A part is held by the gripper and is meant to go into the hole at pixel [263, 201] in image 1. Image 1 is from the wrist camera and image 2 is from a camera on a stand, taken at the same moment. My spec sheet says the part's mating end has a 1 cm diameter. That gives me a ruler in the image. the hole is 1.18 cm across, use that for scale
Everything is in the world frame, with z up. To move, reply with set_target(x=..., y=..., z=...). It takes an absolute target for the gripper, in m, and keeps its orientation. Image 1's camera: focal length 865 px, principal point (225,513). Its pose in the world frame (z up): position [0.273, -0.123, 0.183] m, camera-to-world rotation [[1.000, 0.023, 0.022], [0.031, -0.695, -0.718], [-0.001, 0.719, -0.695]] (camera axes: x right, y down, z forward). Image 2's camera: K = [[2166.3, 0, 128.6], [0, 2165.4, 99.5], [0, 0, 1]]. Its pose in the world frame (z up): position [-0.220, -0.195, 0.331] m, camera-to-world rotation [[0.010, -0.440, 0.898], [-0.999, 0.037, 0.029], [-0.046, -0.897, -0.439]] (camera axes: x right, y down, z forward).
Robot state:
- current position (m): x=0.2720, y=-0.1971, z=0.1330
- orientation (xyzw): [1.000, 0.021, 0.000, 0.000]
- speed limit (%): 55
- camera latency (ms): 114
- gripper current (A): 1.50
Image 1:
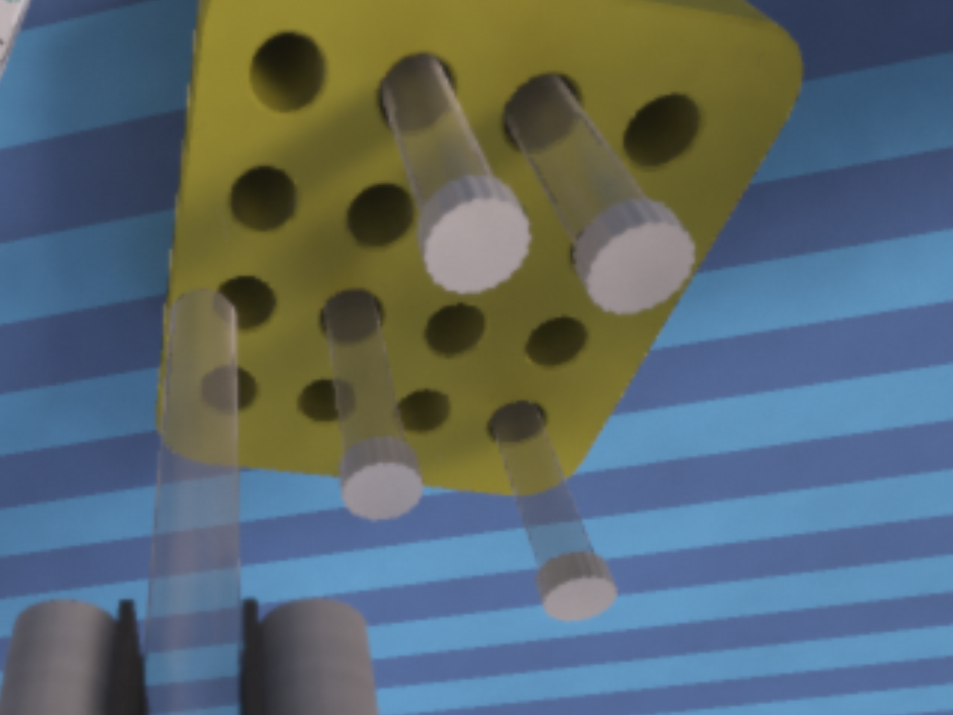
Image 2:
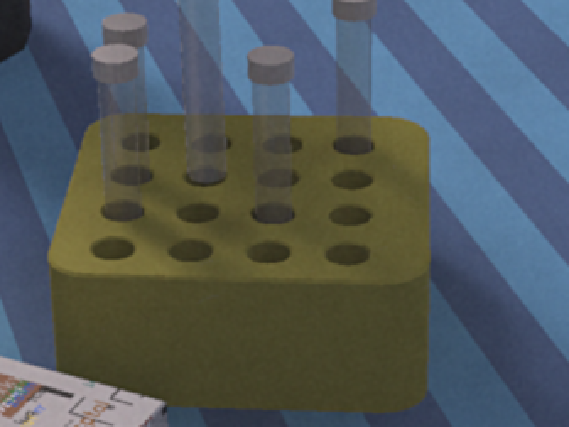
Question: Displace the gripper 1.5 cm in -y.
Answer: set_target(x=0.2720, y=-0.2121, z=0.1330)
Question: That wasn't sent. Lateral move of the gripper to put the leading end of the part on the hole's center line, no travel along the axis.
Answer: set_target(x=0.2819, y=-0.1921, z=0.1330)
